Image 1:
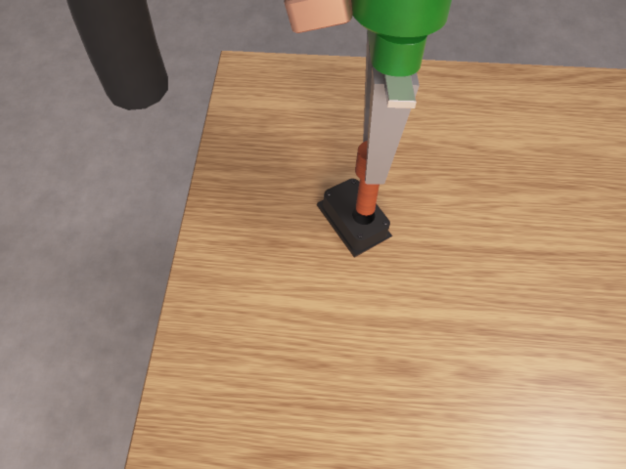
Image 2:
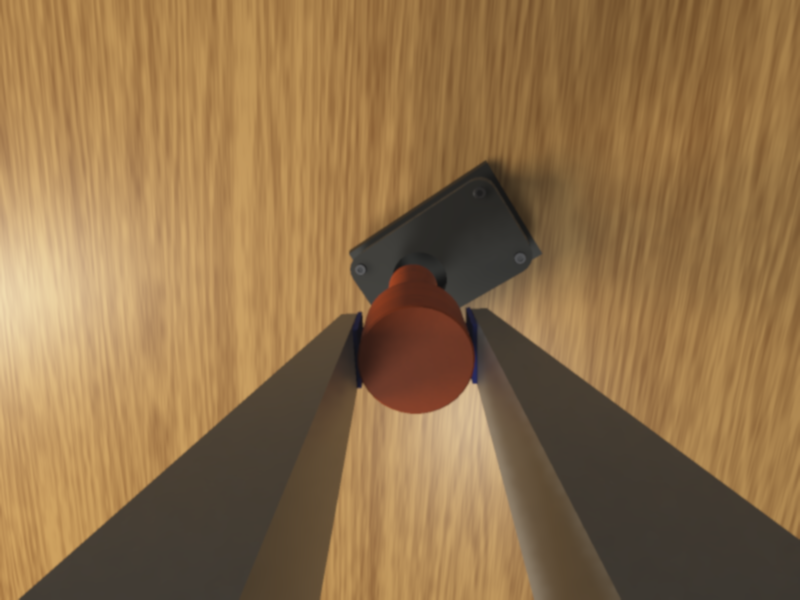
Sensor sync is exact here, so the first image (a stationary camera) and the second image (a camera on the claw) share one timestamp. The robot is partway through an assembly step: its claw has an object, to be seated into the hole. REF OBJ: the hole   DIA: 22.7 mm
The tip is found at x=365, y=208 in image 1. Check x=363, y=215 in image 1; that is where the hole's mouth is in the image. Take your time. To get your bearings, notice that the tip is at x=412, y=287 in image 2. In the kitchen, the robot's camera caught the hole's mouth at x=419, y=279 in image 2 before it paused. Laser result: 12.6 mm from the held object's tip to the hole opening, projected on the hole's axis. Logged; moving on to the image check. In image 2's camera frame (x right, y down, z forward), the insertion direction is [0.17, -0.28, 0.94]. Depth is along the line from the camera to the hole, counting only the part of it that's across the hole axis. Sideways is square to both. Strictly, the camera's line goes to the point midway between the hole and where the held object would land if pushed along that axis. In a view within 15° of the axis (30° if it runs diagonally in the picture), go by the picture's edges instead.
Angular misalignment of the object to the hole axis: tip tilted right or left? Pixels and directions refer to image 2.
left

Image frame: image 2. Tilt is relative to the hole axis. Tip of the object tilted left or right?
Left

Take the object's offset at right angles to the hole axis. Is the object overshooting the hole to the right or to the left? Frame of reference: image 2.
left

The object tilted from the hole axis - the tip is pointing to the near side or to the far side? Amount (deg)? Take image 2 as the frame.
4.7° to the far side

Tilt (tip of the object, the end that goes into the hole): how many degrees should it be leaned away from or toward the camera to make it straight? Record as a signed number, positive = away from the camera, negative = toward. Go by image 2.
-4.7°
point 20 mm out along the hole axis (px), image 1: x=366, y=203
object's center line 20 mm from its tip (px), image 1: x=367, y=194
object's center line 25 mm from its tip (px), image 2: x=413, y=305
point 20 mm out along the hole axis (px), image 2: x=412, y=292
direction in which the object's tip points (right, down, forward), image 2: [0.01, -0.28, 0.96]
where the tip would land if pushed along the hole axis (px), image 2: x=417, y=279
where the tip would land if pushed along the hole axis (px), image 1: x=363, y=215

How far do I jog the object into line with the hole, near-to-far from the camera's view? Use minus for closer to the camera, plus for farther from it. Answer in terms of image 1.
+1 mm
